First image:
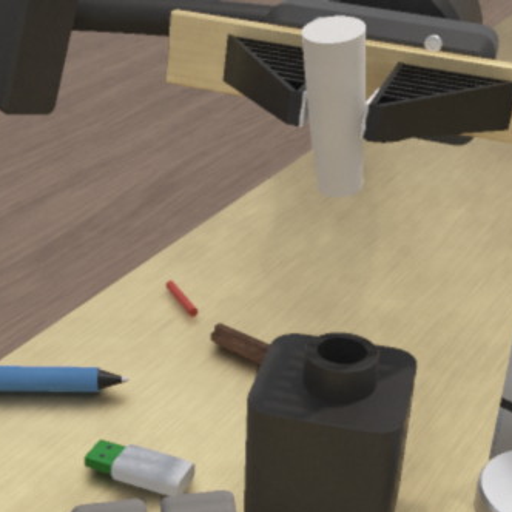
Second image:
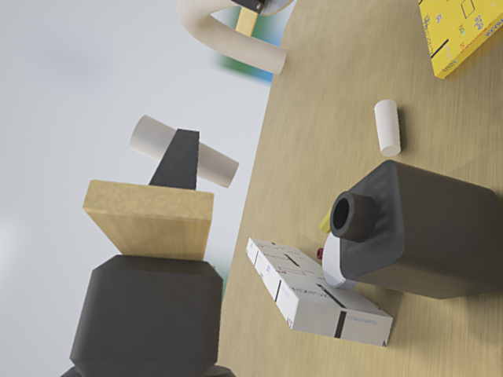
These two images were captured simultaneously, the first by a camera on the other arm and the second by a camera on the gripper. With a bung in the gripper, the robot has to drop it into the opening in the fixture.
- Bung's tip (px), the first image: (339, 185)
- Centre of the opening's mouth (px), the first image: (342, 350)
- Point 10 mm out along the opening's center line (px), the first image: (344, 322)
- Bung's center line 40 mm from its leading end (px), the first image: (334, 43)
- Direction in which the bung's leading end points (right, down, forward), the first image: [0.12, 0.73, 0.68]
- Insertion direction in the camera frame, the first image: [0.00, 0.81, 0.58]
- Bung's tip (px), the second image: (233, 175)
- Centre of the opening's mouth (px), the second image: (340, 213)
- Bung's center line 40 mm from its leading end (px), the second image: (146, 135)
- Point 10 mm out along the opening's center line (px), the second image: (321, 208)
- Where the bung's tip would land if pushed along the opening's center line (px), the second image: (345, 204)
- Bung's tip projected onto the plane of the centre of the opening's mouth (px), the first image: (325, 353)

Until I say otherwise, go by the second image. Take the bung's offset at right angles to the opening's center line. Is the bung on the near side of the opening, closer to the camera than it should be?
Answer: Yes

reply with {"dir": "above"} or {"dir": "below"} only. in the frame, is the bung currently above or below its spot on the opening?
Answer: {"dir": "above"}

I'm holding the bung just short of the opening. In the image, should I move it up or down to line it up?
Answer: down

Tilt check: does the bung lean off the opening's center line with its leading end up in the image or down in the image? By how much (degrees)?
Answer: Down, 10.1 degrees

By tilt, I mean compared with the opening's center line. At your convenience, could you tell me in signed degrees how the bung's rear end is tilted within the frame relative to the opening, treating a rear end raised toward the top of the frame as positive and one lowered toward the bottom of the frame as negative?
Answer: +10.1°

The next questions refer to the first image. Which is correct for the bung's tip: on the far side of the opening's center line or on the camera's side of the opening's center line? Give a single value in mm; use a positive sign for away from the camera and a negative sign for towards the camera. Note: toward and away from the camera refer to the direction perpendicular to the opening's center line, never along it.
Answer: -2.1

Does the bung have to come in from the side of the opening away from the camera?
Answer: No
